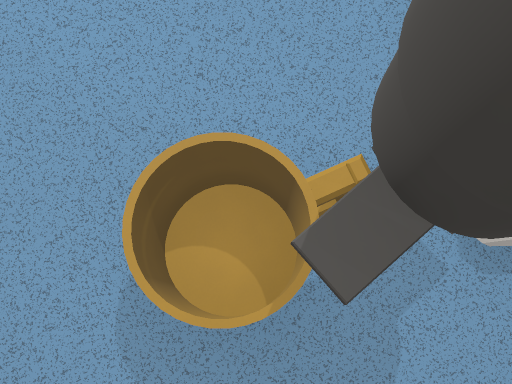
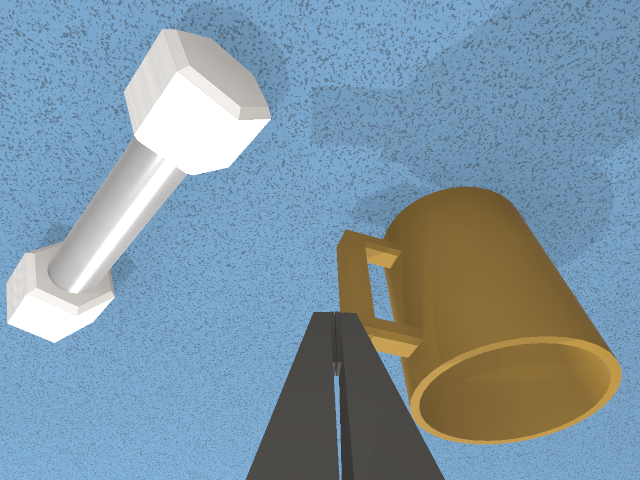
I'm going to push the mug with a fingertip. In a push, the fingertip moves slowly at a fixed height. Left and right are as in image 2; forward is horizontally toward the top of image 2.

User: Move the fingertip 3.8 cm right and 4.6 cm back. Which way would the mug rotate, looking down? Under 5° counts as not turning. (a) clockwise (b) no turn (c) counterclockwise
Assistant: c

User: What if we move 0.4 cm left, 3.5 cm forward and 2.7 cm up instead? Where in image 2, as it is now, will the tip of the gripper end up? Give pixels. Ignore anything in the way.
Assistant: (321, 310)

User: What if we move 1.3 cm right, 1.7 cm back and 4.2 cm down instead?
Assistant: (359, 267)

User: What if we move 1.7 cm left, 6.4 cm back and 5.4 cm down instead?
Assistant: (295, 316)

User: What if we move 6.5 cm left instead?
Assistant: (134, 319)

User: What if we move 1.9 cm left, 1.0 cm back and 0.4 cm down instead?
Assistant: (277, 327)

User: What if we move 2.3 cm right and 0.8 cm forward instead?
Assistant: (408, 302)

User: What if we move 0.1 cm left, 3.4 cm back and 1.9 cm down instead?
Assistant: (328, 335)
